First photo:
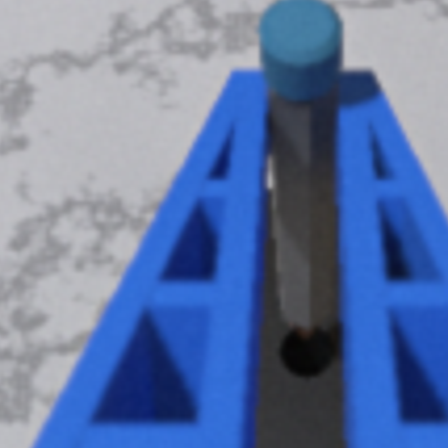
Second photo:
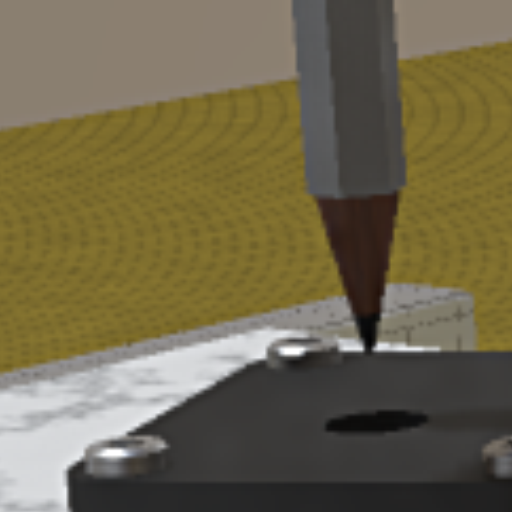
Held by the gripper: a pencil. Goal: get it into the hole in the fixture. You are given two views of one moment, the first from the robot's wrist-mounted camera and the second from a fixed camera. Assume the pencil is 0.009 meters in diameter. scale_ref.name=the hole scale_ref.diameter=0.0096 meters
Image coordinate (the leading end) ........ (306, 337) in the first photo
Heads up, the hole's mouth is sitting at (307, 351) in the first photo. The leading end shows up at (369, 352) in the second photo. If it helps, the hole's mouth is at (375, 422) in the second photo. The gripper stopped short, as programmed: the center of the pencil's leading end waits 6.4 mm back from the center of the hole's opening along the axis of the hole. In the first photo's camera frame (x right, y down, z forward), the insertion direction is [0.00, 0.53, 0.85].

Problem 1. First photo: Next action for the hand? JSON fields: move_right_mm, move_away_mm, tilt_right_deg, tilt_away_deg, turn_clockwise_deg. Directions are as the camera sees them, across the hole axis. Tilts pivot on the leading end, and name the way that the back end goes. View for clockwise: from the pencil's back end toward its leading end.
{"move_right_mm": 0.1, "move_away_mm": 0.0, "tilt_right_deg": 0, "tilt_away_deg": 0, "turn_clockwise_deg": 0}
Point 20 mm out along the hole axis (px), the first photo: (306, 306)
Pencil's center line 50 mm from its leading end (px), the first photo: (303, 199)
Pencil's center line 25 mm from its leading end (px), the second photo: (348, 76)
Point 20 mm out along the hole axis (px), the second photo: (359, 203)
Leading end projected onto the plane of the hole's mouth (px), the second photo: (374, 422)
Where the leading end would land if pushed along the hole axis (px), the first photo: (306, 350)
